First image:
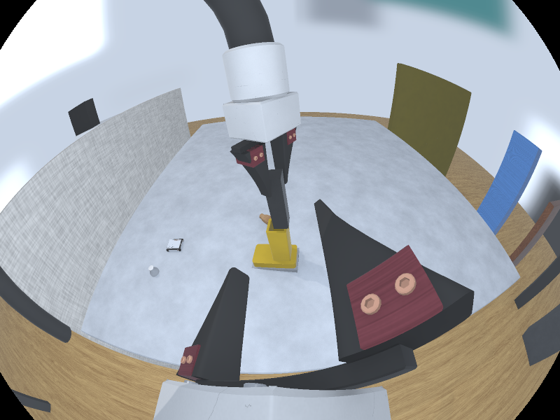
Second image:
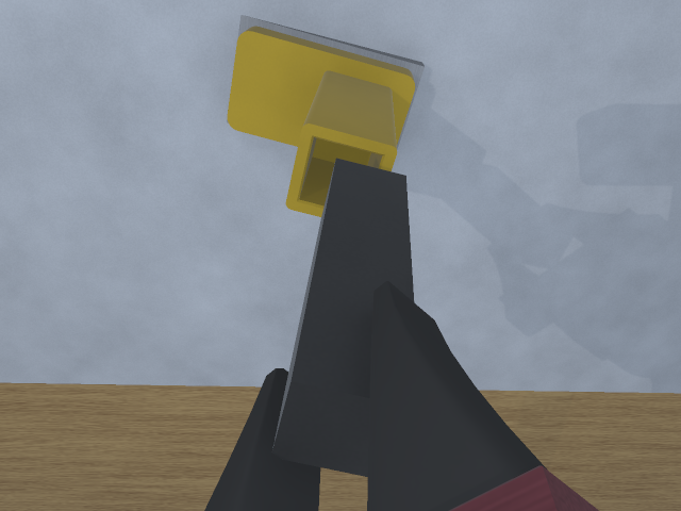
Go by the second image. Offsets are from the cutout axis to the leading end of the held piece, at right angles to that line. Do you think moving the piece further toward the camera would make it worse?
No
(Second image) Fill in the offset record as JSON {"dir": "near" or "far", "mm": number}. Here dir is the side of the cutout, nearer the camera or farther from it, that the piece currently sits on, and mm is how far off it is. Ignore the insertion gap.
{"dir": "far", "mm": 2.6}
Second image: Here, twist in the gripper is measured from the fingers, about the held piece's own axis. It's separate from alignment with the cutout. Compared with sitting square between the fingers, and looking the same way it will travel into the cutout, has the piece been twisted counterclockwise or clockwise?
counterclockwise
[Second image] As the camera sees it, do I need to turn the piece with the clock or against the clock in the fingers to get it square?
with
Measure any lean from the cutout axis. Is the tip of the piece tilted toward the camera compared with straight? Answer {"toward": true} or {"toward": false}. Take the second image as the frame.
{"toward": true}
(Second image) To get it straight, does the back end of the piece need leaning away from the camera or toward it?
Toward the camera
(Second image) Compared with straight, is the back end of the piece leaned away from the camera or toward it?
Away from the camera
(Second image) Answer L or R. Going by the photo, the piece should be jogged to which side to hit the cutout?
L
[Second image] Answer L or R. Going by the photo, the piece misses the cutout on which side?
R
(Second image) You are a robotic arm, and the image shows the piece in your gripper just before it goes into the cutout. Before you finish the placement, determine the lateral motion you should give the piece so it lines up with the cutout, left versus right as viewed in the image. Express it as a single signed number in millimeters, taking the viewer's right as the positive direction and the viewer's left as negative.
-7.8 mm
